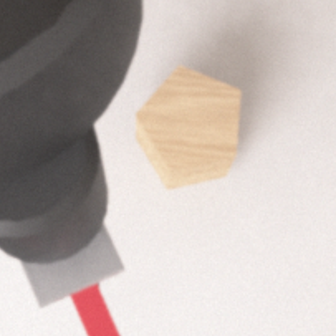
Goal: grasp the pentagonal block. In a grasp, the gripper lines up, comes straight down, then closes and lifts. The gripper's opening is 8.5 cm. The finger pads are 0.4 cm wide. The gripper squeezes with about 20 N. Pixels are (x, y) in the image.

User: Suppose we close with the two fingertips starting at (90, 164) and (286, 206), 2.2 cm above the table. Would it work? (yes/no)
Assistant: no
